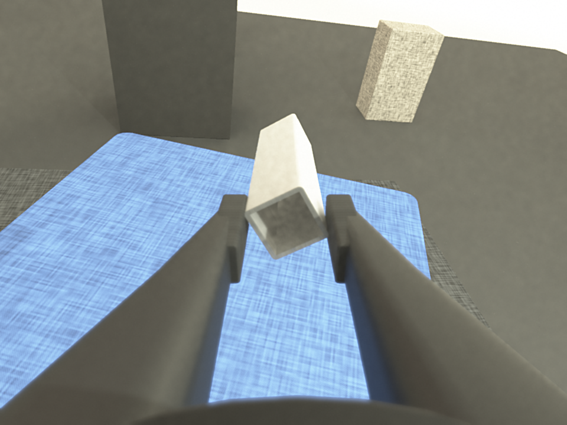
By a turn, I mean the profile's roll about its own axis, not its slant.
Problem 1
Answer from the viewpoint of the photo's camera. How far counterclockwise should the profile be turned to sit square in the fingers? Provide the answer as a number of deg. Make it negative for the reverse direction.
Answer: -28

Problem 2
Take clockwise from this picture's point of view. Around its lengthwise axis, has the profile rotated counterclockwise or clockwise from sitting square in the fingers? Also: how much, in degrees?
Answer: counterclockwise, 28 deg

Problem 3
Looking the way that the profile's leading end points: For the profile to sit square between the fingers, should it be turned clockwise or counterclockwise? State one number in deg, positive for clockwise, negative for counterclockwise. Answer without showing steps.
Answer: 28

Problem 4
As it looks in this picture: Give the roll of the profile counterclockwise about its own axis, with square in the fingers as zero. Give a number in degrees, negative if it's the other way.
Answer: 28
